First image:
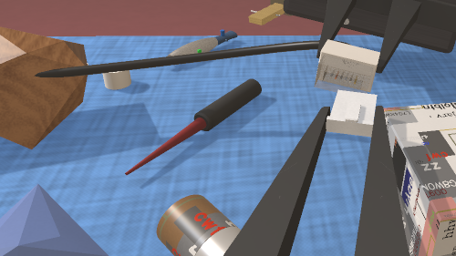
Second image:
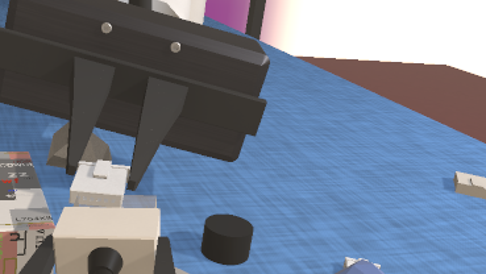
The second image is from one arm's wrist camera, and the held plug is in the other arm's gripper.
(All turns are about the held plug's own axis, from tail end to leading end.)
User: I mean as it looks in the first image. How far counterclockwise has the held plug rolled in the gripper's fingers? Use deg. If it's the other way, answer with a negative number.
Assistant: -9

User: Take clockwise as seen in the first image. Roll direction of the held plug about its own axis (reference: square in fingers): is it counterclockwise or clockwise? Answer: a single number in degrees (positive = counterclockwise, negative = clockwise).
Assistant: -9

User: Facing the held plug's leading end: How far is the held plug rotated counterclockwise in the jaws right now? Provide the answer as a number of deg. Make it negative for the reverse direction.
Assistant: 9
